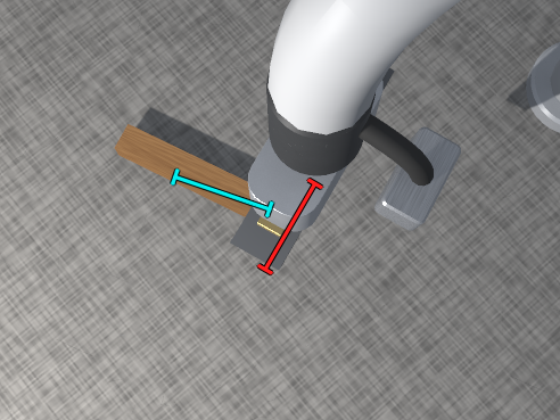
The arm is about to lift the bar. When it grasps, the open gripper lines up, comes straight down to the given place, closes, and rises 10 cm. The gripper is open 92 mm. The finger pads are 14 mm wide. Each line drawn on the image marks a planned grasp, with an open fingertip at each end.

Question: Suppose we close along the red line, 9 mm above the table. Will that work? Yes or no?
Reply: No
